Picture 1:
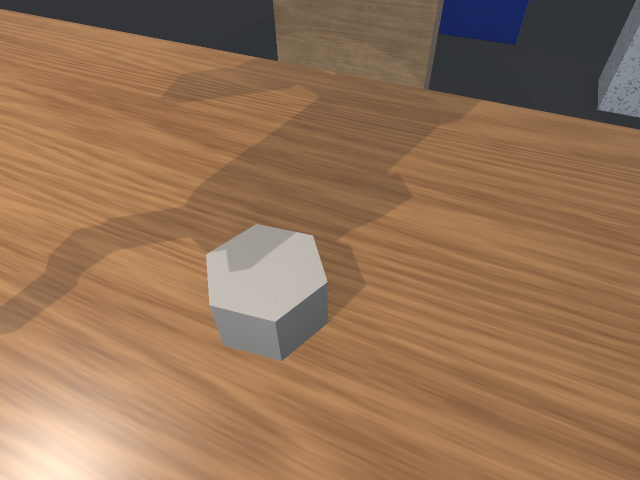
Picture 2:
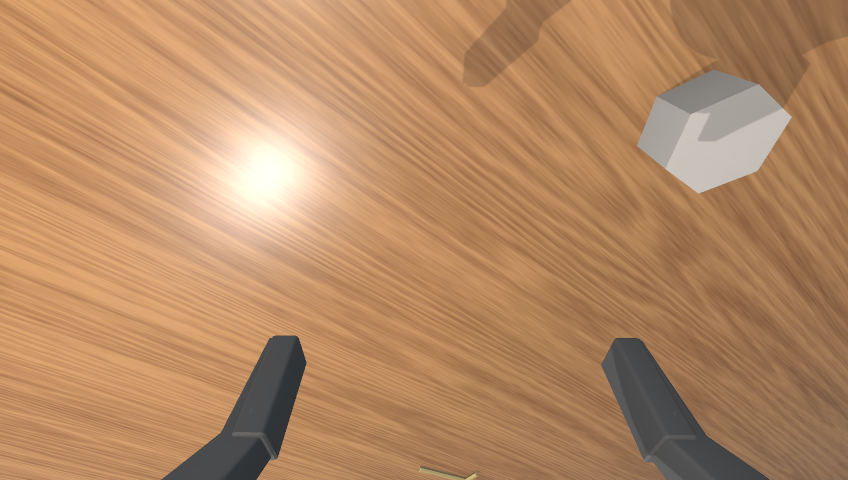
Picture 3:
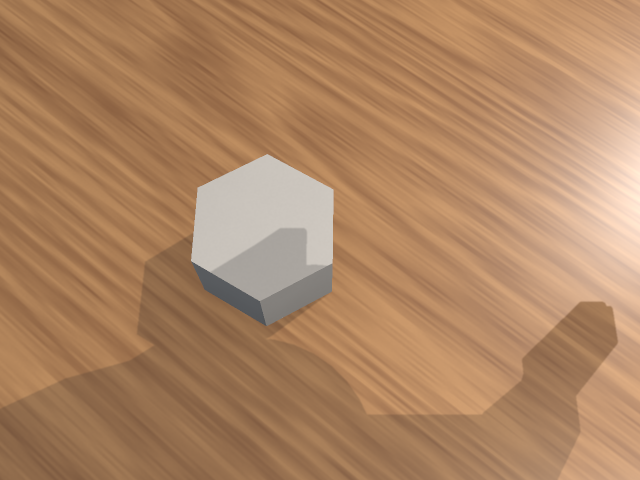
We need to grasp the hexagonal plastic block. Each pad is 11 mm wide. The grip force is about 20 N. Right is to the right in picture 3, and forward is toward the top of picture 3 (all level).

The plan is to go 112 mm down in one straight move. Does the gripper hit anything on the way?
Yes
